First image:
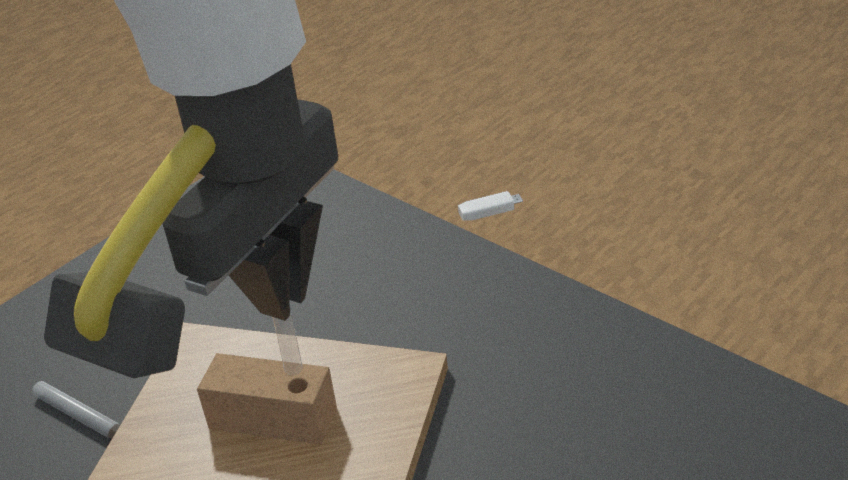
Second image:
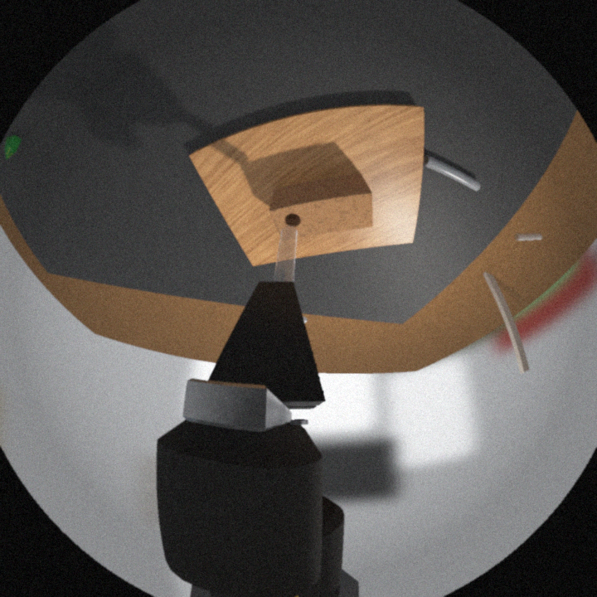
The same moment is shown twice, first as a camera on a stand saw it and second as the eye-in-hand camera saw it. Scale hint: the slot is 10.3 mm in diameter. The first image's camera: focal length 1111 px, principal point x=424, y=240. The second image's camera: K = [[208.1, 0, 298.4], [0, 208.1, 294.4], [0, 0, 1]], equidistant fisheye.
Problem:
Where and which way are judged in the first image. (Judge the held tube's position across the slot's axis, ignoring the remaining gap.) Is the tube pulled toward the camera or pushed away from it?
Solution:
pulled

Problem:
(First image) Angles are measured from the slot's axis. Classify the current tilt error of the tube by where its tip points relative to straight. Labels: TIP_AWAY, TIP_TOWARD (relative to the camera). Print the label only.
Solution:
TIP_AWAY

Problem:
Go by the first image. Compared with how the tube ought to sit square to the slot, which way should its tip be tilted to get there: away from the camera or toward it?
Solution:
Toward it

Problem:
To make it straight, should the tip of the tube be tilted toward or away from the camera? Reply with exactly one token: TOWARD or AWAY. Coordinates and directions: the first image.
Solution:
TOWARD
